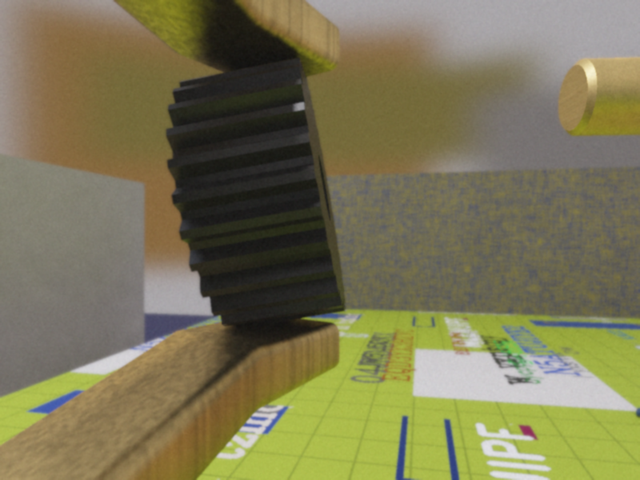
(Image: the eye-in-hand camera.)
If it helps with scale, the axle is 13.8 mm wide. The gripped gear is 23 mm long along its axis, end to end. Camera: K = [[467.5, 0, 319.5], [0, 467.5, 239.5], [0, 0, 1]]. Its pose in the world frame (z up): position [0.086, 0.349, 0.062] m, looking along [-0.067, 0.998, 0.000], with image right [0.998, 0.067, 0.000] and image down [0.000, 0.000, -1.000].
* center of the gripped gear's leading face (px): [324, 187]
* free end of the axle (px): [572, 98]
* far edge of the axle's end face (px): [558, 101]
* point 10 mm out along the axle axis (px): [517, 99]
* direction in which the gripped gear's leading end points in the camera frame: [0.98, -0.17, -0.07]
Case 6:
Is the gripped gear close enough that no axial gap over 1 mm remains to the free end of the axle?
no
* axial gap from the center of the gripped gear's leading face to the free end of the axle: 46.6 mm
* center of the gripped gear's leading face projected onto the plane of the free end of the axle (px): [554, 185]
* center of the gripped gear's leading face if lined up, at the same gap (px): [322, 103]
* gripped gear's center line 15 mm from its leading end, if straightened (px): [253, 188]
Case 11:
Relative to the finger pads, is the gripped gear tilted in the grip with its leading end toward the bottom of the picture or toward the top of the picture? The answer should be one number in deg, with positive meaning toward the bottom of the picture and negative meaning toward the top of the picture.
-9.7
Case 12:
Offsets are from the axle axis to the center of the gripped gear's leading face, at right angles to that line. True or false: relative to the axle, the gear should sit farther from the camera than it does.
False
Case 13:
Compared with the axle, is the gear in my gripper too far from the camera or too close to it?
It's too far from the camera.
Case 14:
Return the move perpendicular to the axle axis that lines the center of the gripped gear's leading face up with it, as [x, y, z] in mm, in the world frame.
[0.0, -7.5, 15.5]
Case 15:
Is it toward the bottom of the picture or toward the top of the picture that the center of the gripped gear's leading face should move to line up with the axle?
up
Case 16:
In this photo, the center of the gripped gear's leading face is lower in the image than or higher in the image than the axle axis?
lower
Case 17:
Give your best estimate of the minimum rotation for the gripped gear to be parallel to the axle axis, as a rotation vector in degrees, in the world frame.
[0, 10, 0]
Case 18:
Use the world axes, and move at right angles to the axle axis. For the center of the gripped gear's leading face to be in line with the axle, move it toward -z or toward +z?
+z
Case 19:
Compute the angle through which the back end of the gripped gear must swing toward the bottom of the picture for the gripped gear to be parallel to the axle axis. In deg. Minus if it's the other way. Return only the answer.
-9.6
